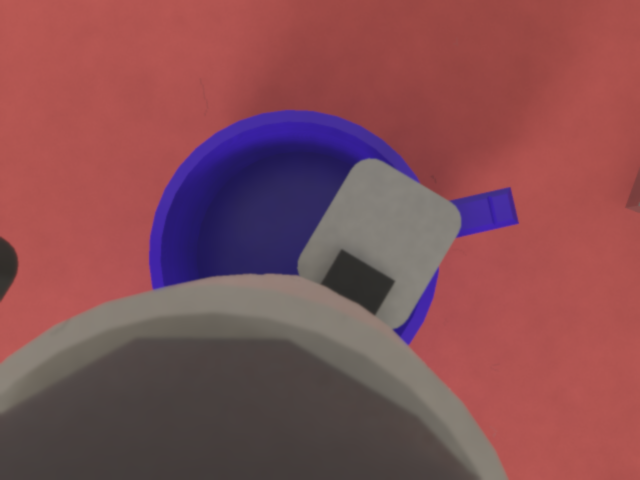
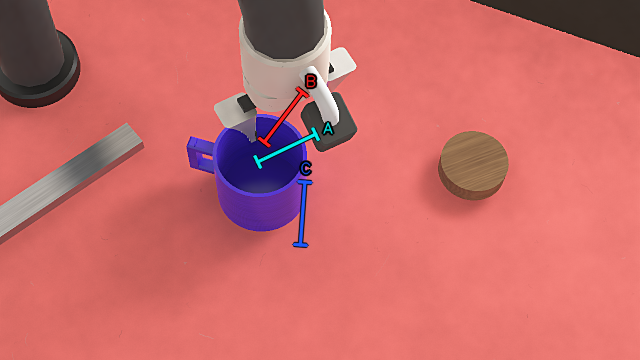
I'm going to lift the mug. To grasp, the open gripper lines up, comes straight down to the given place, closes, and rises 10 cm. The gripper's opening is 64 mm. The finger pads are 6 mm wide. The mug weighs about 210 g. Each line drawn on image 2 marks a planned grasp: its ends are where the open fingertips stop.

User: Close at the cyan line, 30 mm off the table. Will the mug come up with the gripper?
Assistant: Yes

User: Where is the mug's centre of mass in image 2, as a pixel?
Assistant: [255, 175]
